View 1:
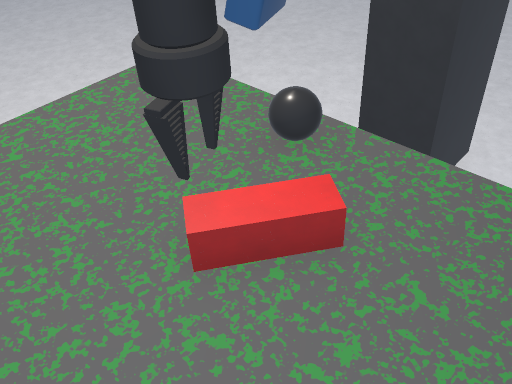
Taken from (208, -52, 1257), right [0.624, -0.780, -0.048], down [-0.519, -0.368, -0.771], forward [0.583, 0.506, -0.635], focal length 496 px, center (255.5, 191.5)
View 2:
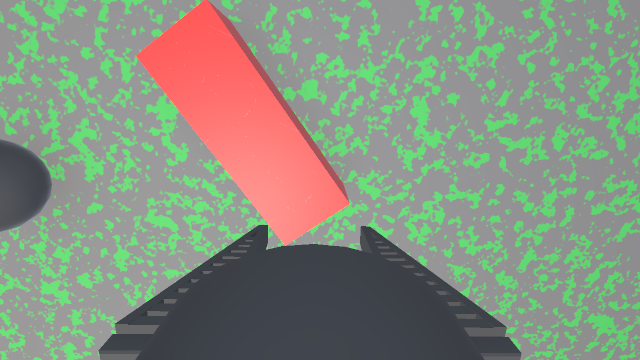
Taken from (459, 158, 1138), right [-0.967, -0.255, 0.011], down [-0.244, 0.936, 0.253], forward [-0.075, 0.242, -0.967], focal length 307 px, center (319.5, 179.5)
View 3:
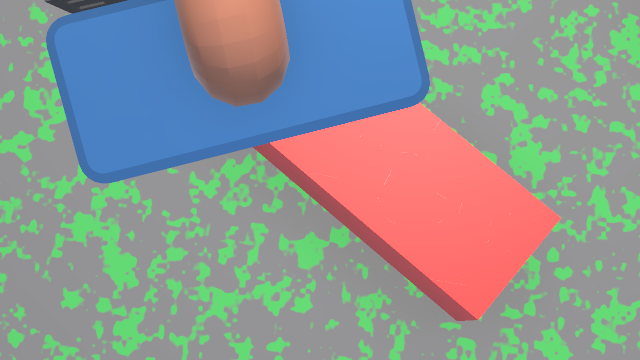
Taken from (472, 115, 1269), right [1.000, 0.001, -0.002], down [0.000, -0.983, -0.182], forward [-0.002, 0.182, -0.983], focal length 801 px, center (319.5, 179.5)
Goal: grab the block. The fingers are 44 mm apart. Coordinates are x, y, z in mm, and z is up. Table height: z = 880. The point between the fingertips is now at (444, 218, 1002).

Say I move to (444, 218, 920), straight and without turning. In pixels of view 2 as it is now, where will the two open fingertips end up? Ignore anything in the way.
(285, 186) and (344, 187)

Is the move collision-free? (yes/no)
no
